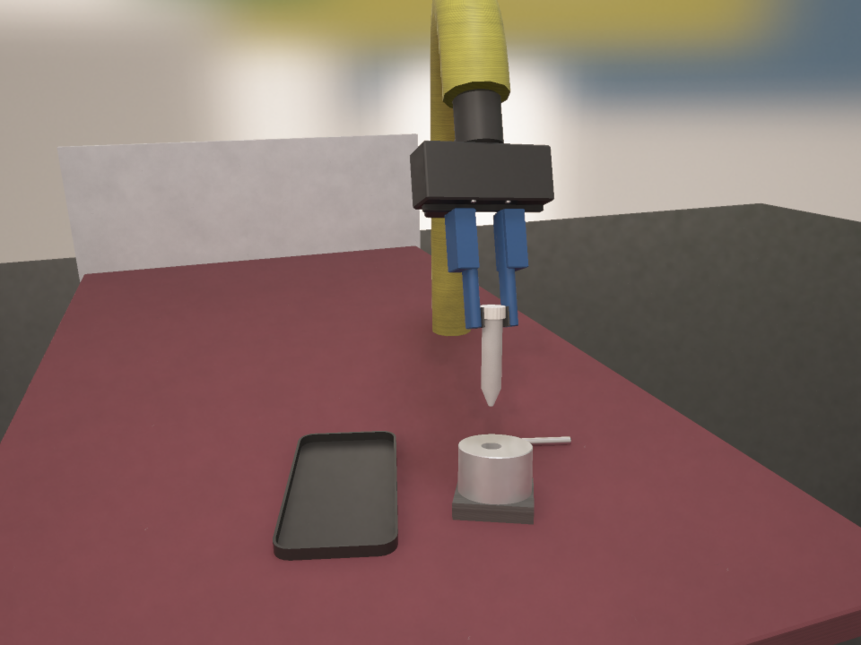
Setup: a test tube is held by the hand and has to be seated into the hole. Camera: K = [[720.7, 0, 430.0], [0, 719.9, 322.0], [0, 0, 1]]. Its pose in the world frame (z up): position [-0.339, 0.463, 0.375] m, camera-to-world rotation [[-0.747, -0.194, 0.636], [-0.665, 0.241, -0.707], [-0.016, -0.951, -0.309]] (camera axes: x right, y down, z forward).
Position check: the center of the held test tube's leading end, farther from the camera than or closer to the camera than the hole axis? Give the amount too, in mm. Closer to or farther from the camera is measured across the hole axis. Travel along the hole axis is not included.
Unclear from this view: somewhere between 8.0 mm closer and 5.0 mm farther. A closer look or another angle would help.

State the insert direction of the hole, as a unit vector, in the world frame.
[-0.09, 0.14, -0.99]

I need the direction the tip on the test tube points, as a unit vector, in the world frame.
[-0.09, 0.14, -0.99]

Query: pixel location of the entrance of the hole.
[491, 446]

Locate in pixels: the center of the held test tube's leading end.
[490, 405]

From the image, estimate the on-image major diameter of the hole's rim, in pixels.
21 px

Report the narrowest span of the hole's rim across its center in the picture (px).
7 px

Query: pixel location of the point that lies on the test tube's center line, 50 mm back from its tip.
[491, 352]

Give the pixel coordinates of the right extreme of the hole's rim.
[501, 446]

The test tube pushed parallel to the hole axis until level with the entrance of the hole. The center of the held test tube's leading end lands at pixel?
[490, 445]

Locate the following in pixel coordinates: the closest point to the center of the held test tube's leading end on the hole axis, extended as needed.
[492, 406]
